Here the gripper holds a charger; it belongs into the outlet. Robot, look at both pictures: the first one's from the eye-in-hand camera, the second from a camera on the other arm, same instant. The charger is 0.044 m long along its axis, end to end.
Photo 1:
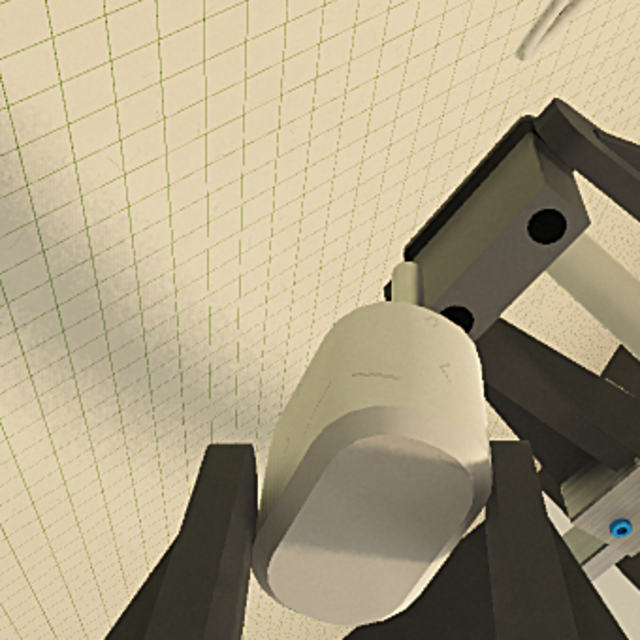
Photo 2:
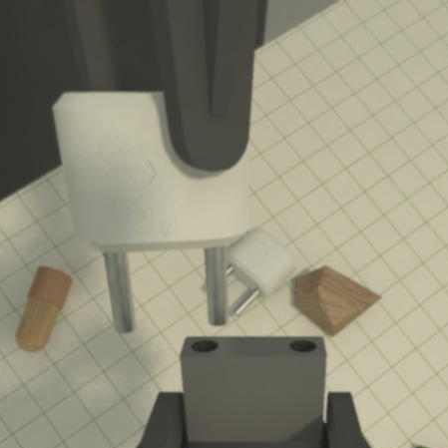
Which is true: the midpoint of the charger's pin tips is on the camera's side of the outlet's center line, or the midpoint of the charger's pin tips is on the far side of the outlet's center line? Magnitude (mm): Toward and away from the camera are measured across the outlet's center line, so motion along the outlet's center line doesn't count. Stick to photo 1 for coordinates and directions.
far side, 7 mm

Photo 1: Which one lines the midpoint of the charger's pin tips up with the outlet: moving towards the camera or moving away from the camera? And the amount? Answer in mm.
towards, 7 mm

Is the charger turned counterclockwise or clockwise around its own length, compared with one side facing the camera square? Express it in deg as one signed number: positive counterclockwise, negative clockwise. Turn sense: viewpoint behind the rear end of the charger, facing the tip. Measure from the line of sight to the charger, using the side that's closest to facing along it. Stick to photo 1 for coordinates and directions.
-24

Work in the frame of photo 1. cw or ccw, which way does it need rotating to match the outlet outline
cw

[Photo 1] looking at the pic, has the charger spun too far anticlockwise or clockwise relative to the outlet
anticlockwise

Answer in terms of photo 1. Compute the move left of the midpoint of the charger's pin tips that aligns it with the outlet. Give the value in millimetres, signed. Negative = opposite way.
-18

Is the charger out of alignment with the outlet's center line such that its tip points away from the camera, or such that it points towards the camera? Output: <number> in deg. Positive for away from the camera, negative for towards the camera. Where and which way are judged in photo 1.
0

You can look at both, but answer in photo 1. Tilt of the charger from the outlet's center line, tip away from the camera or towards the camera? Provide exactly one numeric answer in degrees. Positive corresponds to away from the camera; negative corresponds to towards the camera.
0

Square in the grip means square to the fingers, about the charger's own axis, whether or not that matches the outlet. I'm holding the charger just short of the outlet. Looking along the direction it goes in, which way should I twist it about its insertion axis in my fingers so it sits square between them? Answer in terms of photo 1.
Counterclockwise

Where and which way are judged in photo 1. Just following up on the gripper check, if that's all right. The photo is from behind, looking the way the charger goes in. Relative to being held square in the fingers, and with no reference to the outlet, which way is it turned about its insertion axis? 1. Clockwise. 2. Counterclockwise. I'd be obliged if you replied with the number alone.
1

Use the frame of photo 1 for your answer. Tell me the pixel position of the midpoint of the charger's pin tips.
(376, 326)

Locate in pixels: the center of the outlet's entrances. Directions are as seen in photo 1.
(499, 275)

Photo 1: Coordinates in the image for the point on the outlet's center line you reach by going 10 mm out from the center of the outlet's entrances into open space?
(506, 312)

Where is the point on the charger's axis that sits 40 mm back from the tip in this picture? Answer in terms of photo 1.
(368, 514)

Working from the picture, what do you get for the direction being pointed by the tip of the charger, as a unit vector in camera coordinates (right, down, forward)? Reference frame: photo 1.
[-0.01, -0.56, 0.83]

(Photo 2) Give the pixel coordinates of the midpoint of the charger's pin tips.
(172, 327)

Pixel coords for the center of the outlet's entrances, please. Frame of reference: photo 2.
(253, 346)

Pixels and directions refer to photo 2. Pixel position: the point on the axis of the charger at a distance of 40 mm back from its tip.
(153, 115)

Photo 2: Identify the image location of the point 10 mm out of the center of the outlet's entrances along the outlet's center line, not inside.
(253, 297)

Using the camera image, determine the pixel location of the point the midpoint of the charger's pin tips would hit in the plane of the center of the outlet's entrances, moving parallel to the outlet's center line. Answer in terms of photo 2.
(173, 328)

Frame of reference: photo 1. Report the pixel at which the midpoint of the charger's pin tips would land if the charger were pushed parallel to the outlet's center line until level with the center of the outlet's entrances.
(376, 325)

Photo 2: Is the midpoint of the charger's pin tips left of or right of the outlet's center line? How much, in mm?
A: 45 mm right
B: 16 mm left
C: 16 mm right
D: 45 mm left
B

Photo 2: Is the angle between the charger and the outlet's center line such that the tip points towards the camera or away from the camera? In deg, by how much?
0 deg
